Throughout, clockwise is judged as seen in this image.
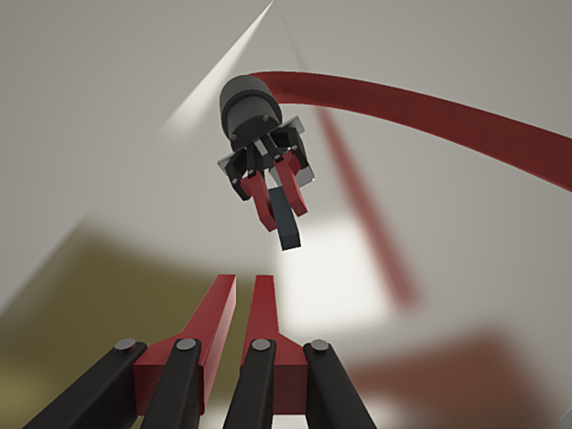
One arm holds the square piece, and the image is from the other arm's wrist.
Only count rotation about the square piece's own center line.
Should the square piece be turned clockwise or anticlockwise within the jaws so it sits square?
Anticlockwise
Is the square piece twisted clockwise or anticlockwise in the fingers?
Clockwise
